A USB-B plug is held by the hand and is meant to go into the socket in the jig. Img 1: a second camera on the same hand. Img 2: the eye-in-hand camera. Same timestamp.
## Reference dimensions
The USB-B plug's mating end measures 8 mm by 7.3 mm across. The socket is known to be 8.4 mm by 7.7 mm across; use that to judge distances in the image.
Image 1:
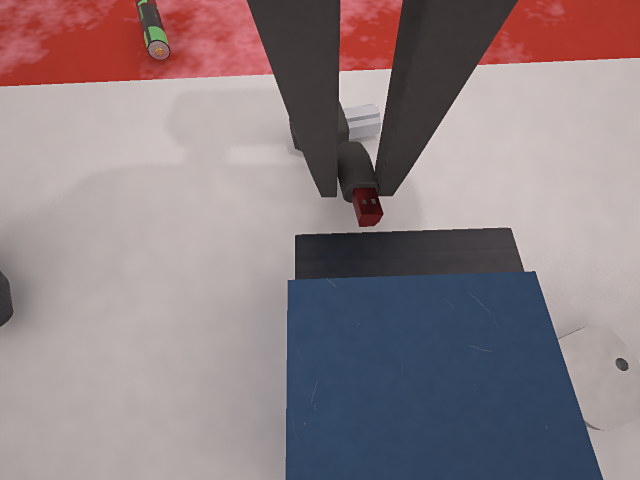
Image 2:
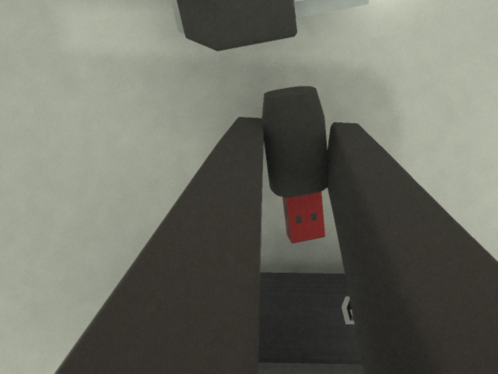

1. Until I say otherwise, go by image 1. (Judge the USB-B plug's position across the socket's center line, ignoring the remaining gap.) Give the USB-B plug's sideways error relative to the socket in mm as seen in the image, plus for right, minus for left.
-15.9 mm
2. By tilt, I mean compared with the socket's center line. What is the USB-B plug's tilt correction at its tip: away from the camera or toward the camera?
The tip needs 2° away from the camera.
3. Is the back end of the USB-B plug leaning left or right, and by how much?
Left, 9°
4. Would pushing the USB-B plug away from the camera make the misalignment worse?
Yes
